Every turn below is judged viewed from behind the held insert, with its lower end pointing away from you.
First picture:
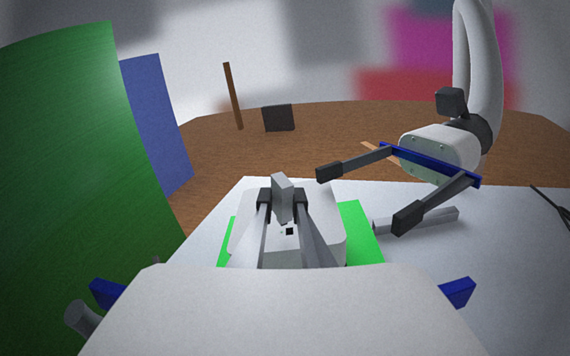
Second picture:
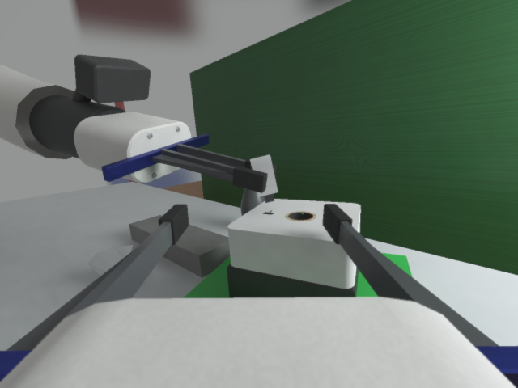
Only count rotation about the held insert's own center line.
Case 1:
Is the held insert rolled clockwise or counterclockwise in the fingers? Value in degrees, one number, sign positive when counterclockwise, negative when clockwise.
+27

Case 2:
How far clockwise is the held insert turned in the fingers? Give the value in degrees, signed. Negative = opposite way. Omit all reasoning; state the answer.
-27
